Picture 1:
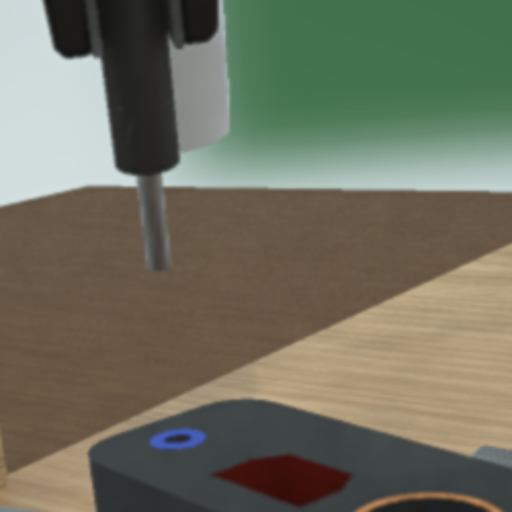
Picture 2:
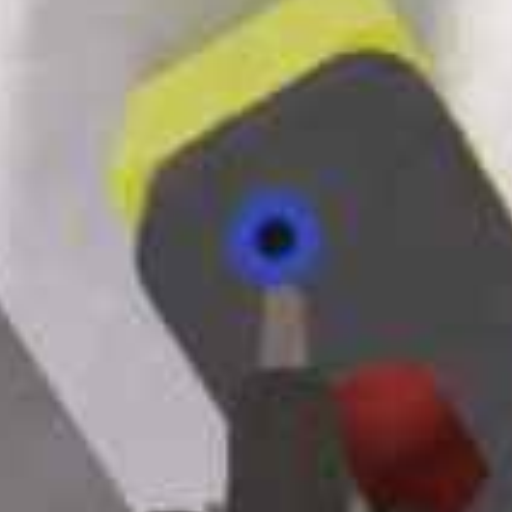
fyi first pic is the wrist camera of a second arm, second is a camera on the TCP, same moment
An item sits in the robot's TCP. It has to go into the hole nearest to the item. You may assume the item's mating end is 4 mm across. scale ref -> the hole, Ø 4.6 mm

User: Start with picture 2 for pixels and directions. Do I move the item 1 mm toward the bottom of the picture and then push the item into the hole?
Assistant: No. Tilt the item's back end 17.9 degrees toward the top of the picture, pivoting on its tip. Then make that move, and guide it straight in.
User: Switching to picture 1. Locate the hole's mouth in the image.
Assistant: (177, 439)
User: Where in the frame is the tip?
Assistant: (159, 267)
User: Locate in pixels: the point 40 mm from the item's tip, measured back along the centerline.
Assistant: (130, 12)
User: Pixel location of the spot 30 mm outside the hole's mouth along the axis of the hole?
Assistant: (157, 262)
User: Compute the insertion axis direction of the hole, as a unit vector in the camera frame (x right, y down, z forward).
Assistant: [0.09, 0.93, 0.36]
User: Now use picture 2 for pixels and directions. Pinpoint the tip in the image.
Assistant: (284, 299)
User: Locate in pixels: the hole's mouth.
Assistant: (275, 239)
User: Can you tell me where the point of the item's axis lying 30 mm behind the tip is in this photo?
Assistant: (286, 500)
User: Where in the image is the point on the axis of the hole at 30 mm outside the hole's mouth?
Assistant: (281, 313)
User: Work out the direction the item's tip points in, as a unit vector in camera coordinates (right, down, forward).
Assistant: [0.00, -0.46, 0.89]
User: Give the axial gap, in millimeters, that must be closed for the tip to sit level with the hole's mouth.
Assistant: 29 mm
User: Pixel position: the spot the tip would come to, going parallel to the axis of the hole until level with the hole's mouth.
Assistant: (278, 229)
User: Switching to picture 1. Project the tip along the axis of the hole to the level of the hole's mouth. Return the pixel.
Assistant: (178, 437)
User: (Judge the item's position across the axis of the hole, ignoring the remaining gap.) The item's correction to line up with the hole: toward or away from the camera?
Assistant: Toward
